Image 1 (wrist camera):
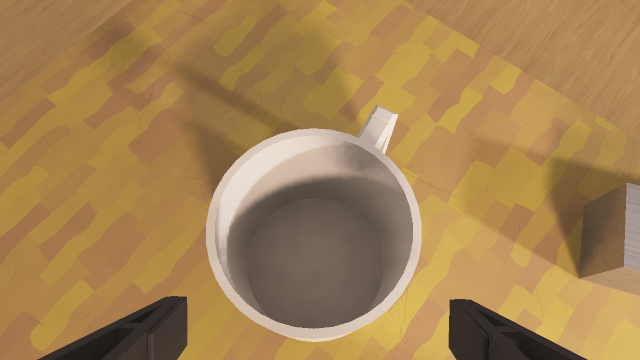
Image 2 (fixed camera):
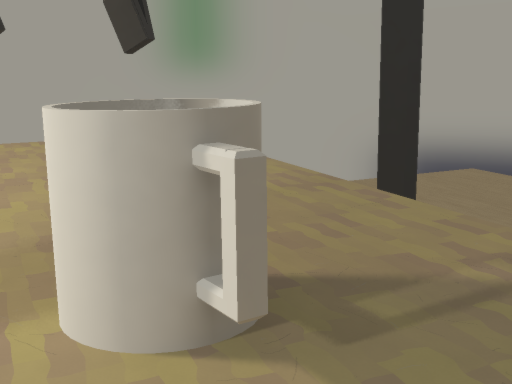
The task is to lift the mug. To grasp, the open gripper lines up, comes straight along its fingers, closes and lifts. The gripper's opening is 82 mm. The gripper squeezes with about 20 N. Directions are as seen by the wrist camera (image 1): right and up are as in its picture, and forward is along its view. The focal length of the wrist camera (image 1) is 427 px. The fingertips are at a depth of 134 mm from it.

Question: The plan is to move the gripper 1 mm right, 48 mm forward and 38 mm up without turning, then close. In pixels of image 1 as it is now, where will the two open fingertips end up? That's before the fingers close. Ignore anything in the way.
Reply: [223, 194] and [416, 196]

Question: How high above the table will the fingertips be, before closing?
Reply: 82 mm

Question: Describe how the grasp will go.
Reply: A finger hits the mug on the way in.
